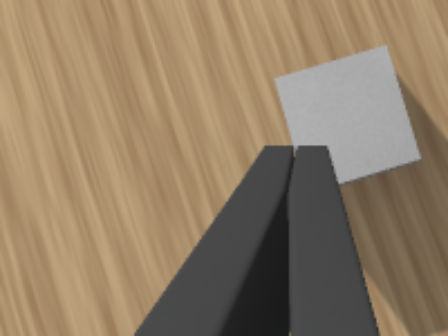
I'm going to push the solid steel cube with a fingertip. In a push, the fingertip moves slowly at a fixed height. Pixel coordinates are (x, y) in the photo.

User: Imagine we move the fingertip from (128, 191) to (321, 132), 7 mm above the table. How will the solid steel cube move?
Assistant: It slides along with almost no turn.
